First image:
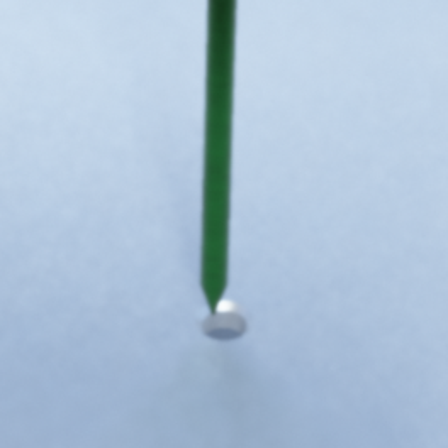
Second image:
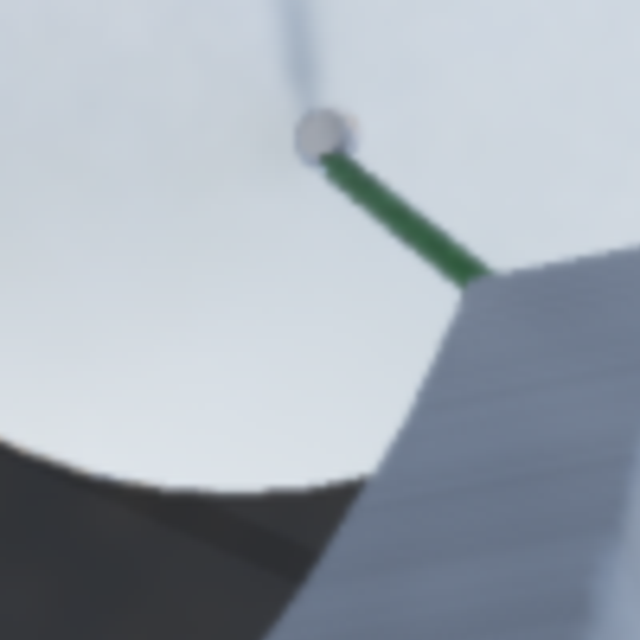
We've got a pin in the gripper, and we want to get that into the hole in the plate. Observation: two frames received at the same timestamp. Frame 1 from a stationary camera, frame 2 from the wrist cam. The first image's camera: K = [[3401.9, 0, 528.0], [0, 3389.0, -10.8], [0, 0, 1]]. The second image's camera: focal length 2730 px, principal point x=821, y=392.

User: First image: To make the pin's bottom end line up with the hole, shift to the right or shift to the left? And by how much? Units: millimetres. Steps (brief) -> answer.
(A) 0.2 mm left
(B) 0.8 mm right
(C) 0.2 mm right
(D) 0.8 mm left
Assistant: Tip at x=213, y=313, hole at x=224, y=320
Gap along the axis ≈ 1.3 mm
Pushed straight in, it lands at x=212, y=327
Its miss has a component of 11.3 px to the left
Scale that way ≈ 14.17 px/mm
Offset = 11.3 / 14.17 = 0.8 mm
=> B
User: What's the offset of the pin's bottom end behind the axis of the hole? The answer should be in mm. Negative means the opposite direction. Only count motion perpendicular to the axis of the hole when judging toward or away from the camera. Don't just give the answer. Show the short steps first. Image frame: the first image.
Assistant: The first image: tip at x=213, y=313, hole at x=224, y=320
The second image: tip at x=322, y=155, hole at x=328, y=138
Let g be the gap along the axis, d the offset away from the first image's camera, and s the offset to the right in the first image
s ≈ -0.8 mm
In the first image it looks 0.5 mm out along the axis: 0.74 g + 0.67 d = 0.5
In the second image it looks 0.3 mm out along the axis: 0.39 g - 0.55 d + 0.74 s = 0.3
Solving: g = 1.3 mm, d = -0.7 mm
=> -0.7
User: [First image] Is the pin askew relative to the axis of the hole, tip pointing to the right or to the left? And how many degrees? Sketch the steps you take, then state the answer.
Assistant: Tip at x=213, y=313
20 mm back along its center line: x=219, y=97
If it were straight, that would be at x=216, y=91
The difference has a component of 3.3 px to the right
At about 14.99 px/mm, that's 3.3 / 14.99 = 0.2 mm
Its rear end leans asin(0.2 / 20) = 1° that way, so its tip points to the left
=> 1° left
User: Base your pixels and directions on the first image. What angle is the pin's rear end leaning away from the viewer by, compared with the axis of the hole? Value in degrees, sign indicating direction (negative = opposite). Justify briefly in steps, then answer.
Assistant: Tip at x=213, y=313
20 mm back along its center line: x=219, y=97
If it were straight, that would be at x=216, y=91
The difference has a component of 5.7 px toward the viewer
At about 9.24 px/mm, that's 5.7 / 9.24 = 0.6 mm
Its rear end leans asin(0.6 / 20) = 2° that way, so its tip points away from the viewer
=> -2
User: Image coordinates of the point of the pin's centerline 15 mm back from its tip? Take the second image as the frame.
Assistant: x=413, y=229
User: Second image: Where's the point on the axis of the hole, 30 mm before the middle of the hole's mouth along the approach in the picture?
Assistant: x=522, y=278
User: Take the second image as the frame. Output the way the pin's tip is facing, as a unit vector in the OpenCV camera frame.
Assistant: [-0.48, -0.34, 0.81]
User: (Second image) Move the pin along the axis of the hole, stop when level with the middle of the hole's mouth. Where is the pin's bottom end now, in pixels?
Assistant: x=314, y=149
